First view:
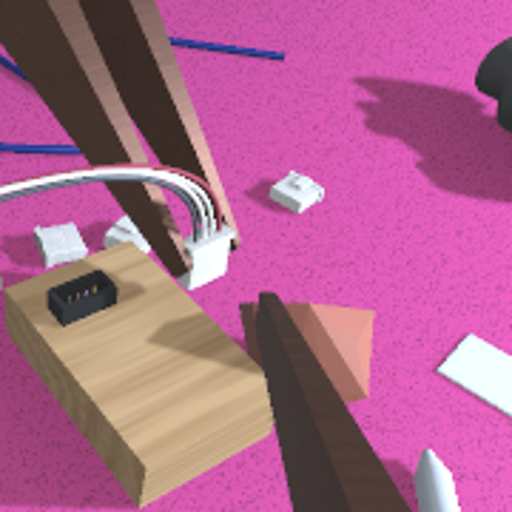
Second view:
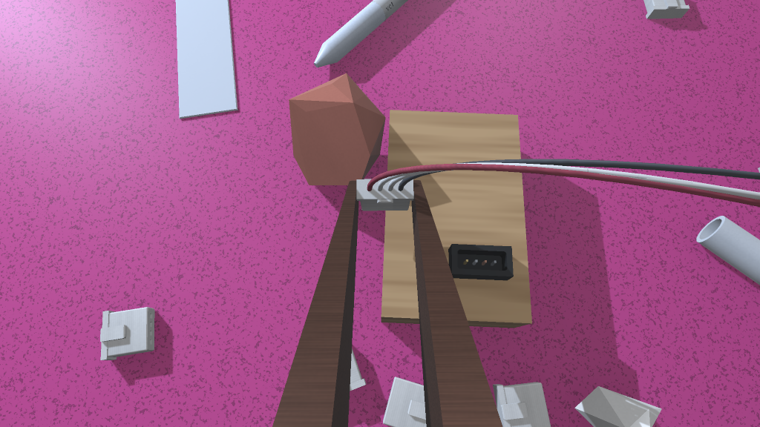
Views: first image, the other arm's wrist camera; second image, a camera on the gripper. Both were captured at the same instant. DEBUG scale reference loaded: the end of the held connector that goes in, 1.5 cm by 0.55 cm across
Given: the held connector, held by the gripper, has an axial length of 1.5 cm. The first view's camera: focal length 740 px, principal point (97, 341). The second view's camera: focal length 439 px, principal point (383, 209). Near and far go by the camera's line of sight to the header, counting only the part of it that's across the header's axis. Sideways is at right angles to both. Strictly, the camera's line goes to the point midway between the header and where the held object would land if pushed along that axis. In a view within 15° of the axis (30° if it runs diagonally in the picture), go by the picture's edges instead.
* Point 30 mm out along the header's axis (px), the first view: (86, 208)
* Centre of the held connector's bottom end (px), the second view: (385, 202)
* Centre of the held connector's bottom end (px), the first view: (201, 278)
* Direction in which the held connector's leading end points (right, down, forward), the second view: [0.01, 0.25, 0.97]
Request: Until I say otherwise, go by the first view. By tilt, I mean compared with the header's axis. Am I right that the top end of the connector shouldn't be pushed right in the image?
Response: No
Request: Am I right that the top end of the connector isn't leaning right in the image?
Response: Yes
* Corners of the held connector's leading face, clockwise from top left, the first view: (176, 282), (213, 264), (225, 274), (188, 292)
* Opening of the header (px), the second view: (482, 260)
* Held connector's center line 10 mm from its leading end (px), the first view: (205, 251)
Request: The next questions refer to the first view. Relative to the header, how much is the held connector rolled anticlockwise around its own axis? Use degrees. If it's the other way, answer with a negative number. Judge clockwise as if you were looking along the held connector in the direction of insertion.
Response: 3
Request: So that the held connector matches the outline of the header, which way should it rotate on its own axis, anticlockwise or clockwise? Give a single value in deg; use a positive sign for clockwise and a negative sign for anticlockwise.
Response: 3
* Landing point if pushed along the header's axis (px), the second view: (385, 206)
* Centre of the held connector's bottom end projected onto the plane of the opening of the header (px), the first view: (199, 286)
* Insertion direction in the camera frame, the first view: [-0.05, 0.67, 0.74]
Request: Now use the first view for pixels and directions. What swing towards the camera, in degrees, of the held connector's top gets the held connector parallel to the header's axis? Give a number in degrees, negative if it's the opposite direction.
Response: 4
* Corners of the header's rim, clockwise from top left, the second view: (457, 249), (506, 251), (507, 270), (457, 268)
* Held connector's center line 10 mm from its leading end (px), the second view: (385, 193)
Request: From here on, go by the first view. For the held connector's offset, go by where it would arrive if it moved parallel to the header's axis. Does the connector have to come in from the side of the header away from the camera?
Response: Yes
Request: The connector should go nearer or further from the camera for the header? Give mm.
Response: Nearer, 8 mm.
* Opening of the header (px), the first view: (82, 288)
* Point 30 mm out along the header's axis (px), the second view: (508, 234)
